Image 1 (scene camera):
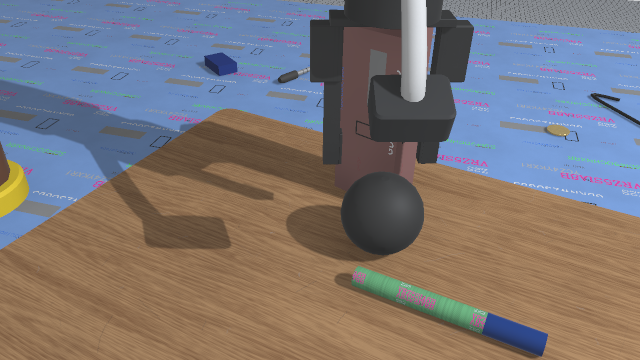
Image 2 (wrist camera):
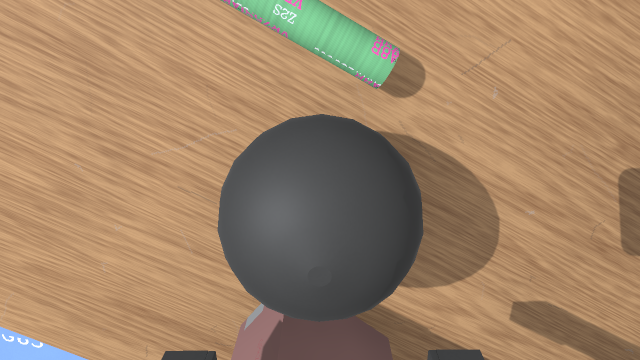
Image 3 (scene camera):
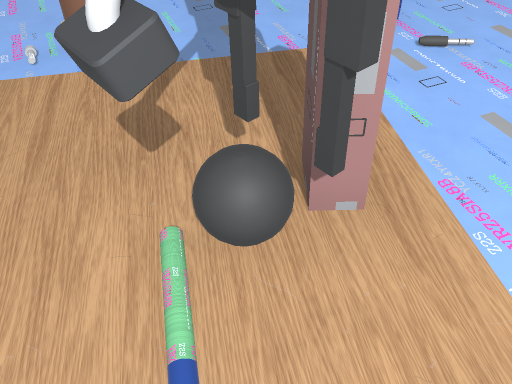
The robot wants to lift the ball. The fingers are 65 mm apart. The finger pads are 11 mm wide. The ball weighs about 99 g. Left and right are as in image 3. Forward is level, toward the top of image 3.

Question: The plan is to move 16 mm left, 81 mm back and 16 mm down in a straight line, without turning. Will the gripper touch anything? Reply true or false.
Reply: true
